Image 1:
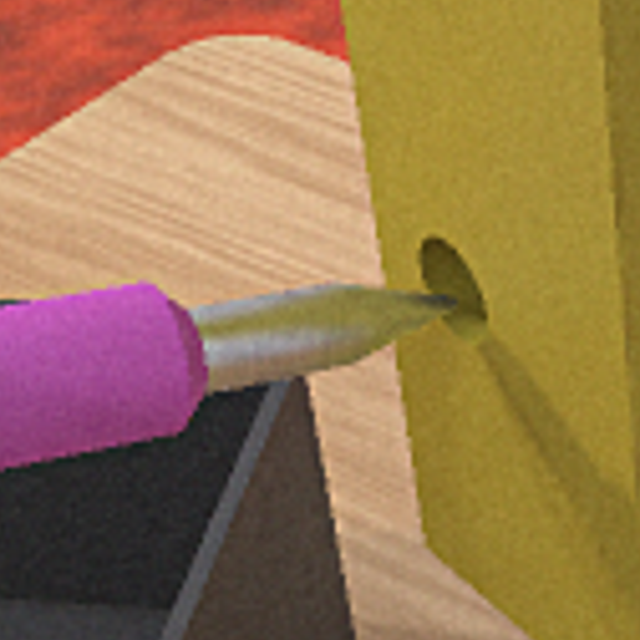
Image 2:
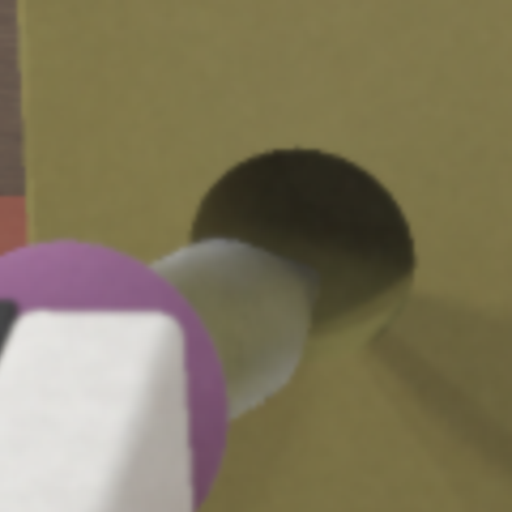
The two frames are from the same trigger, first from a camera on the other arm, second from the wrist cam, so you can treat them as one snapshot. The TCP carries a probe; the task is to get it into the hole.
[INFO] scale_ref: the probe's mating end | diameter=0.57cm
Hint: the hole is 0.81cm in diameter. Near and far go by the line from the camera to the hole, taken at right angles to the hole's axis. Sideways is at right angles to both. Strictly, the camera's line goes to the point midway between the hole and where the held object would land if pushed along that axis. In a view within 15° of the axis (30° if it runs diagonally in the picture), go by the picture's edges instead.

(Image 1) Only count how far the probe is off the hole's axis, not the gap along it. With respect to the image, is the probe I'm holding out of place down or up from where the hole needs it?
down

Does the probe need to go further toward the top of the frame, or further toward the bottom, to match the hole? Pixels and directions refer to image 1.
Further toward the top

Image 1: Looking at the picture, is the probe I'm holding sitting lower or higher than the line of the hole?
lower

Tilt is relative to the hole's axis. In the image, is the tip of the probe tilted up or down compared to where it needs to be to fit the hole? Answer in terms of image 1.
down
